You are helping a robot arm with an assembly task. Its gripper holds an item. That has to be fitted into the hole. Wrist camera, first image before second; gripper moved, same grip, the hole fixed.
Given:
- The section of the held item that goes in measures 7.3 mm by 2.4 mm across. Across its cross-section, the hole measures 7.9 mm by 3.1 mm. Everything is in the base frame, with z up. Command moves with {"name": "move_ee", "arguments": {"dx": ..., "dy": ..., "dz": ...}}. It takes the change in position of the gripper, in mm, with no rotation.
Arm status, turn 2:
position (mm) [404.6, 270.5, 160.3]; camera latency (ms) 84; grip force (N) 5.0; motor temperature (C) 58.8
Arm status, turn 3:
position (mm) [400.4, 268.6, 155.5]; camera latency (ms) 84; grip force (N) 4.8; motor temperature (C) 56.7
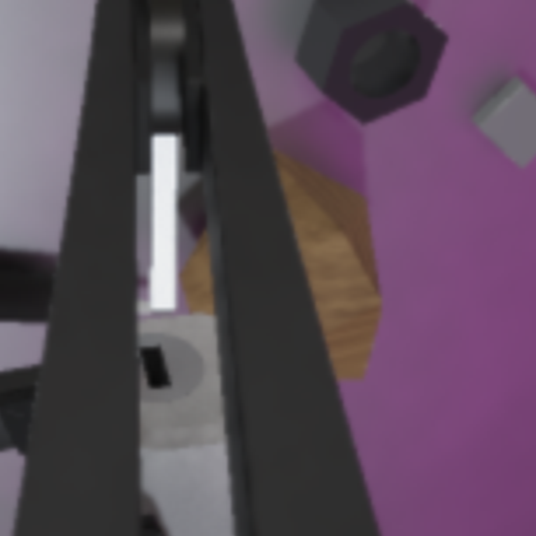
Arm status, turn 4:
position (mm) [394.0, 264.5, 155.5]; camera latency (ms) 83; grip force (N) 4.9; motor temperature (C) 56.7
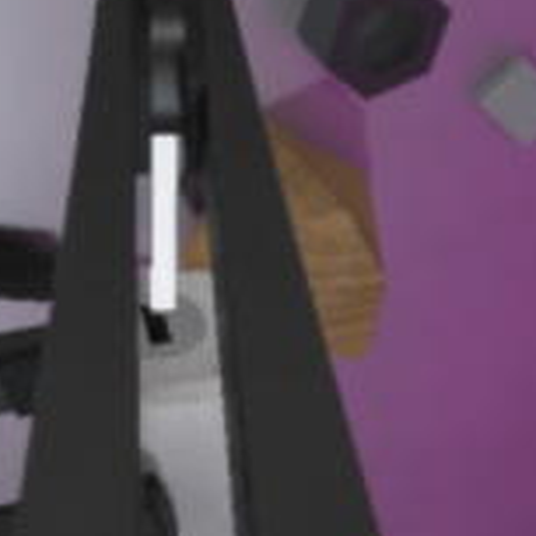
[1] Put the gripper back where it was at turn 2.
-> {"name": "move_ee", "arguments": {"dx": 10.6, "dy": 6.0, "dz": 4.8}}
